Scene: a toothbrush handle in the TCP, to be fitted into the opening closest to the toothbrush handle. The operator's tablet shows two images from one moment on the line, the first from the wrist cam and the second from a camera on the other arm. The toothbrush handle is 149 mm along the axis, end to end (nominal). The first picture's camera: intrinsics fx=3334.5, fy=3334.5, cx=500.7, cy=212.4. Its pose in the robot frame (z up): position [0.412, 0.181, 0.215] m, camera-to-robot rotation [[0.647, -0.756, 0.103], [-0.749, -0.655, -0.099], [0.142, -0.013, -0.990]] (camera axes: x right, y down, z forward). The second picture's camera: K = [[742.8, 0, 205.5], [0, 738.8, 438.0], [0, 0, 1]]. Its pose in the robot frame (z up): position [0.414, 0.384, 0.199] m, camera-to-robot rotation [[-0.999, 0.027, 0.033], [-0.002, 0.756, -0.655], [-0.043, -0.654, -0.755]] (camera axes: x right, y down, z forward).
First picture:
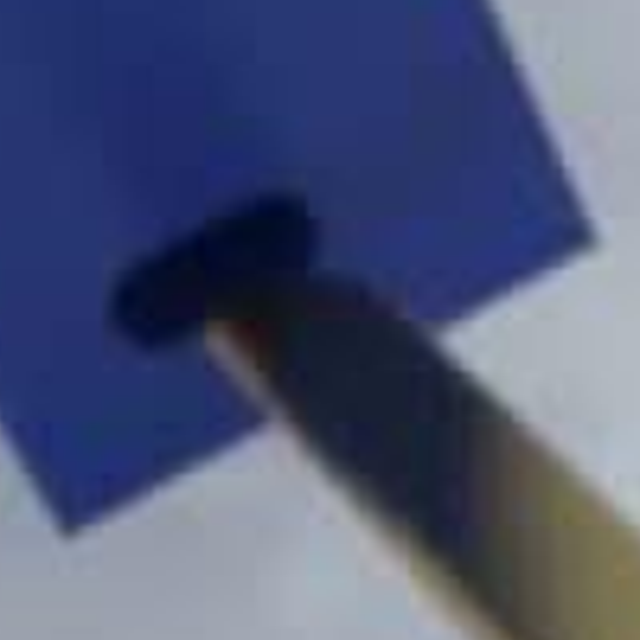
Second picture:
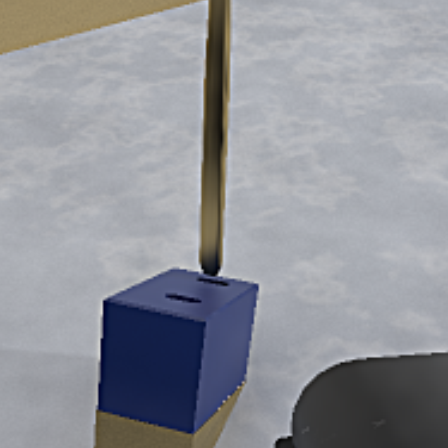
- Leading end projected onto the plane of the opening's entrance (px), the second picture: [209, 279]
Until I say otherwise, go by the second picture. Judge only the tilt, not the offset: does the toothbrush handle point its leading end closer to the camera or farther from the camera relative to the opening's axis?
Farther
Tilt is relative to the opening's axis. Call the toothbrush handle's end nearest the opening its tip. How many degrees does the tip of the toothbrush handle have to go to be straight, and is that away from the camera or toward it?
4.8°, toward the camera
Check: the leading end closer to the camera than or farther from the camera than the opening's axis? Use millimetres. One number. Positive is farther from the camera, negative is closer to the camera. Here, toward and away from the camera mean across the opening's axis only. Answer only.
2.6
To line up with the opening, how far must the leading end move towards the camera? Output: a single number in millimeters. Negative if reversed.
2.6
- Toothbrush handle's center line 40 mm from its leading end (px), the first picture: [534, 562]
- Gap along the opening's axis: 1.7 mm
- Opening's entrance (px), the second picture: [213, 281]
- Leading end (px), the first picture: [274, 295]
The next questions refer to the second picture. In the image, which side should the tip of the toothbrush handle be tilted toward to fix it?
Left
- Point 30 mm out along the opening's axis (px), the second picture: [223, 192]
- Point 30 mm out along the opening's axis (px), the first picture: [387, 525]
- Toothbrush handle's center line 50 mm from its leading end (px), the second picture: [215, 121]
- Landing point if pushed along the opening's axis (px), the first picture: [266, 283]
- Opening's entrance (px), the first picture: [216, 272]
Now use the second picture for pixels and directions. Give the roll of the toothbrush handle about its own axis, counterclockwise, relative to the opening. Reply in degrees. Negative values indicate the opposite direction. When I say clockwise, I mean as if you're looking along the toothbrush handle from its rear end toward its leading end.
-18.4
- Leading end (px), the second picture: [210, 274]
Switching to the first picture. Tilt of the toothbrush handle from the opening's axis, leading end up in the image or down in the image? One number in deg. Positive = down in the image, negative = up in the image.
6.5
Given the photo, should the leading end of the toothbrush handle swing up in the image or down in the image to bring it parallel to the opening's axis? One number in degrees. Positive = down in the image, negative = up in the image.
-6.5
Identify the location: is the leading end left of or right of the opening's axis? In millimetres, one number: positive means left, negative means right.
-2.7
